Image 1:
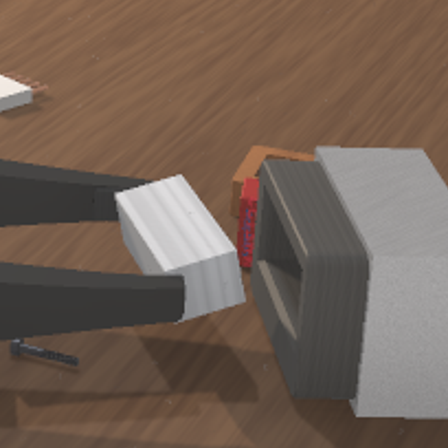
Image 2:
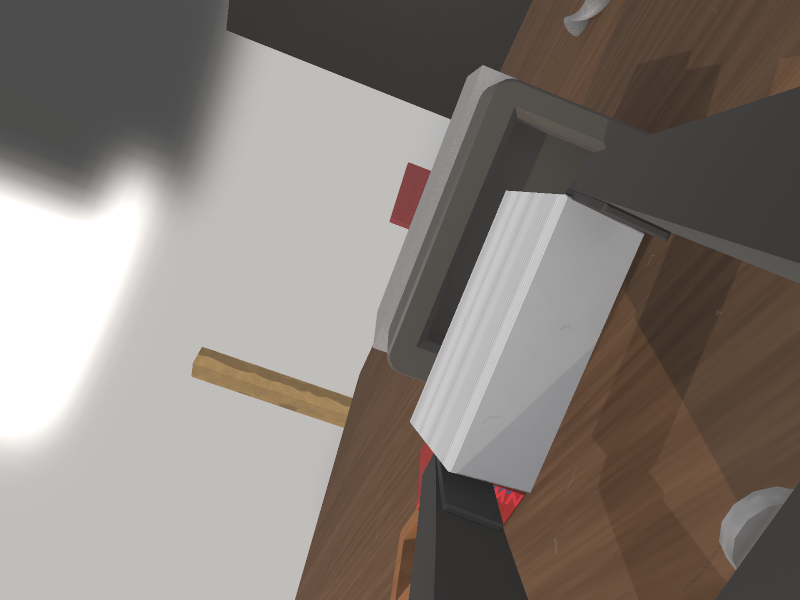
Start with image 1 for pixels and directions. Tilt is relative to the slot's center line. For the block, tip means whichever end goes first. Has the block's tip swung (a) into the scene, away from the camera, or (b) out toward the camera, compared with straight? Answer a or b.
a
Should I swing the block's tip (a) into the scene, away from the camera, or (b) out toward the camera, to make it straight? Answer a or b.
b
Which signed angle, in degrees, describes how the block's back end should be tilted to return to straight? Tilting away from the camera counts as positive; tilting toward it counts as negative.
+2°
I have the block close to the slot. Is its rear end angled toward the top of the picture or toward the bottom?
Bottom
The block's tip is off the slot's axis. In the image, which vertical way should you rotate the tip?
Down
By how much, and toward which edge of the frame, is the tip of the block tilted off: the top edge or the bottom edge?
17° toward the top edge
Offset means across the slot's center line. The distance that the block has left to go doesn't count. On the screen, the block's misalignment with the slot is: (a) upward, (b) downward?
(a) upward
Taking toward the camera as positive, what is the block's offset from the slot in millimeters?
-11.0 mm
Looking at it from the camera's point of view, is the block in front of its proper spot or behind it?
behind
